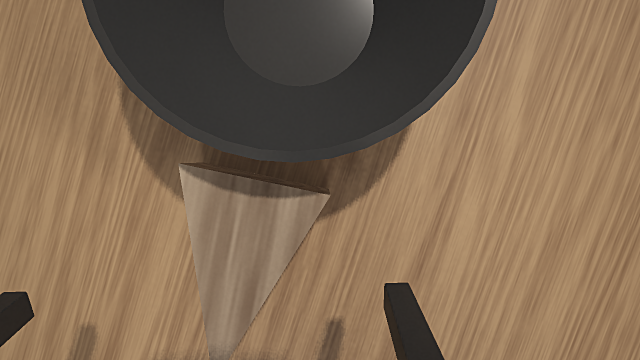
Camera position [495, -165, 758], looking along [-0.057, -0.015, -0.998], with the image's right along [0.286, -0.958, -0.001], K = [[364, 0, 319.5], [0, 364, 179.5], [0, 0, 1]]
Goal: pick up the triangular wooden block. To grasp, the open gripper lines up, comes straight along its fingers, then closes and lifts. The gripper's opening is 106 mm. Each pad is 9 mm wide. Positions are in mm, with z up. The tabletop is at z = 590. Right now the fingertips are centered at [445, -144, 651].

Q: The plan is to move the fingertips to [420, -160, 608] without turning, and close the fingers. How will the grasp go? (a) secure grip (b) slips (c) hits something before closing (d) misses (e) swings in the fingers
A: a

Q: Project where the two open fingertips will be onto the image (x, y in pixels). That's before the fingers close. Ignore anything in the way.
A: [134, 330] and [384, 324]

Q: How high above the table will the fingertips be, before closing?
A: 18 mm

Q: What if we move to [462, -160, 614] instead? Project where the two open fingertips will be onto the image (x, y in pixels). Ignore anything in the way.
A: [152, 239] and [418, 233]

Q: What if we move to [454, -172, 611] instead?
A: [180, 263] and [438, 257]

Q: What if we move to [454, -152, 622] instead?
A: [116, 256] and [397, 250]
